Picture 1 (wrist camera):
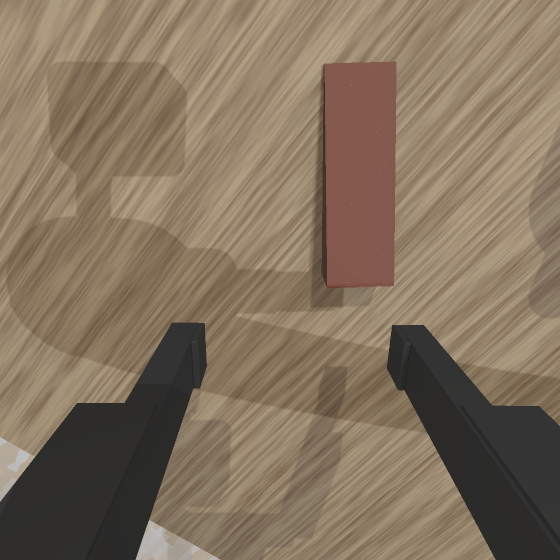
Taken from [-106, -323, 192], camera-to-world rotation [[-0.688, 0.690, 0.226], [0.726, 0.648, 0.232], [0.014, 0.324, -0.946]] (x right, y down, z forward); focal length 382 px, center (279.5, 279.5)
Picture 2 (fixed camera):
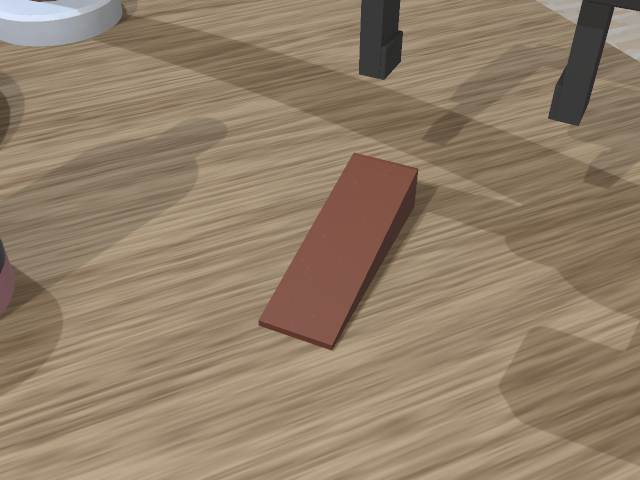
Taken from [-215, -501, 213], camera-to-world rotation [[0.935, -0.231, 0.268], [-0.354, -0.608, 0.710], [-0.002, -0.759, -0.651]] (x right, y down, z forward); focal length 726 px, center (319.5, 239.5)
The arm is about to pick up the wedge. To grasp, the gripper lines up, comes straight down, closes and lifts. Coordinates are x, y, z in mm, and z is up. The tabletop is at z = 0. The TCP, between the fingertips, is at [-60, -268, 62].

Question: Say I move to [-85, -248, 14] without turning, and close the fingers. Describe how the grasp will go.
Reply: It's held firmly, and lifts cleanly.

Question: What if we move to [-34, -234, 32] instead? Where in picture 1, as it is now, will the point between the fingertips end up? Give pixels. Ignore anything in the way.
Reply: [305, 391]

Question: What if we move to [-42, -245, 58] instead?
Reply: [306, 401]

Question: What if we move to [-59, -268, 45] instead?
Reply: [293, 327]

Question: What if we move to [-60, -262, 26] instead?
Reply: [301, 315]

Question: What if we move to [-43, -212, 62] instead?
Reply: [362, 450]

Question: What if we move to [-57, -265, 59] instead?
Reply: [296, 351]

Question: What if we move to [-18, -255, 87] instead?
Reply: [243, 479]

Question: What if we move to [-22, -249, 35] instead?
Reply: [266, 392]
